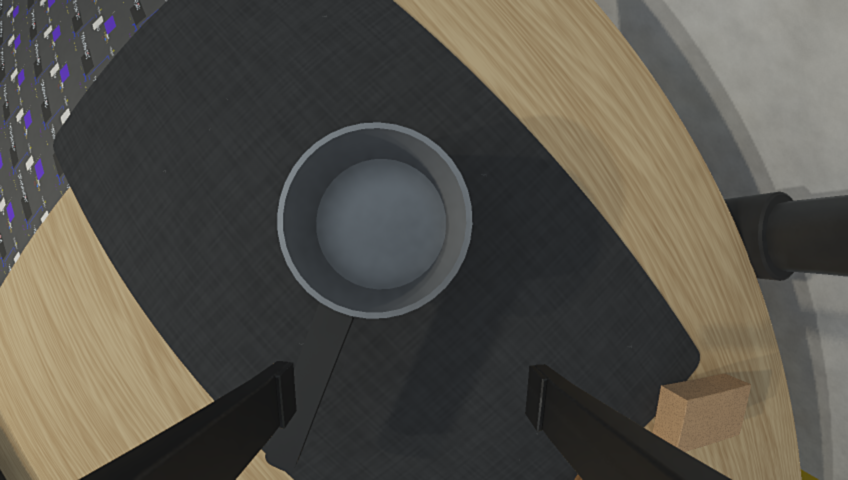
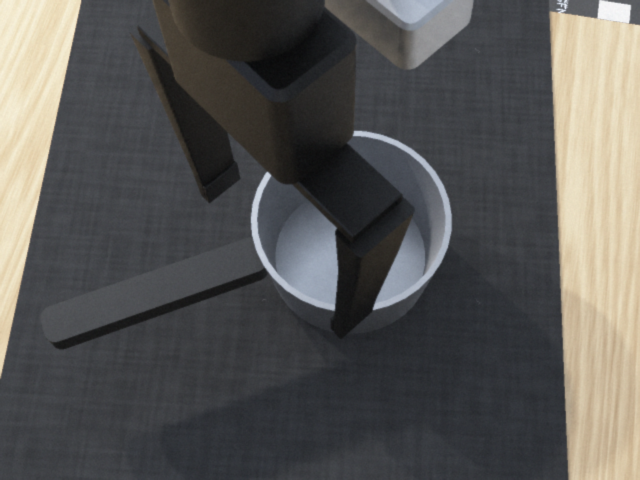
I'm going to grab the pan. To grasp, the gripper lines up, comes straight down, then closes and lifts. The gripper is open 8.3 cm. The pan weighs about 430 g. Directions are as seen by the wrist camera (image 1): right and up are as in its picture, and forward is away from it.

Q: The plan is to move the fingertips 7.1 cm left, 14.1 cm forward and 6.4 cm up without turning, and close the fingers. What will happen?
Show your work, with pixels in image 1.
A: Open fingertips: (262, 223) and (374, 224)
Their height above the table: 1.1 cm
Way in: clear.
The fingers overlap it by 4.8 cm from their tips.
Width at the pads: 0.6 cm
Once gripped, the pads press on it about 10° from head-on.
Weight: about 430 g
Center of mass: (372, 235), 5.0 cm horizontally from the middle of where it's gripped
The pads can hold that.
Answer: It's held firmly, and lifts cleanly.

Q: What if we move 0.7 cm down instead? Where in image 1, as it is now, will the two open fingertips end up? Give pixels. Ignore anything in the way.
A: (296, 403) and (525, 406)

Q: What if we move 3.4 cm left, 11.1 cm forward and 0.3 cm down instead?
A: (298, 327) and (428, 331)

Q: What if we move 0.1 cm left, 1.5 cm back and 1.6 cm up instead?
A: (273, 357) and (537, 361)

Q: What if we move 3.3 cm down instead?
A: (303, 464) and (520, 466)
